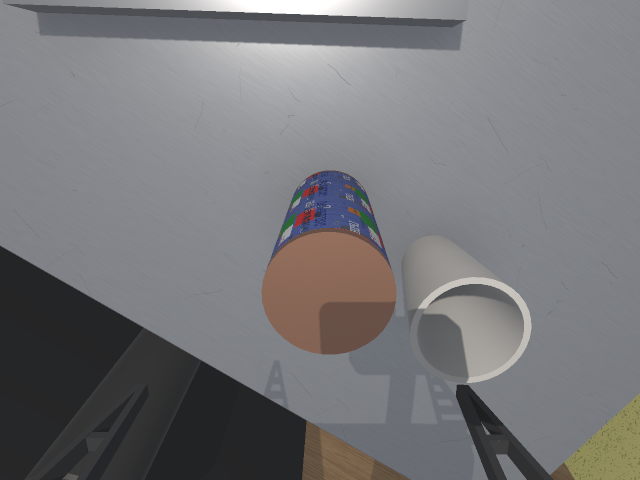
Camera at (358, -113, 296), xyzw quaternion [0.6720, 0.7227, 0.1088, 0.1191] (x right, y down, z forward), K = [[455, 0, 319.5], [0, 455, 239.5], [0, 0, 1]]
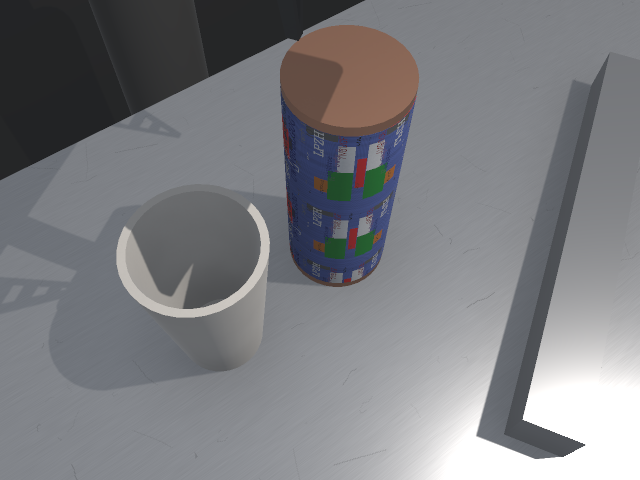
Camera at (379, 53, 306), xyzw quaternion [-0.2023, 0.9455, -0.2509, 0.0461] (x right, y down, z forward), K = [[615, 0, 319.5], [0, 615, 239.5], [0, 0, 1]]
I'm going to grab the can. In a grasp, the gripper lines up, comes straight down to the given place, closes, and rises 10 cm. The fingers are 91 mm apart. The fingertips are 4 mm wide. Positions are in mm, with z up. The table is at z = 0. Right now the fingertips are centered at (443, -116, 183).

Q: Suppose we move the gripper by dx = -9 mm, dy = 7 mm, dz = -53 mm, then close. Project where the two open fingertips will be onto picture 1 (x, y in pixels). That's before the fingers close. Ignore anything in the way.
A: (215, 289) and (443, 288)

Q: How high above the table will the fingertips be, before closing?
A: 131 mm

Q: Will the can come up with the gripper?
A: Yes

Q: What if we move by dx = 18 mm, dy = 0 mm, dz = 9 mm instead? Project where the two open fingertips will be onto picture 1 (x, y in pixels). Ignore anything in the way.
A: (139, 462) and (454, 465)
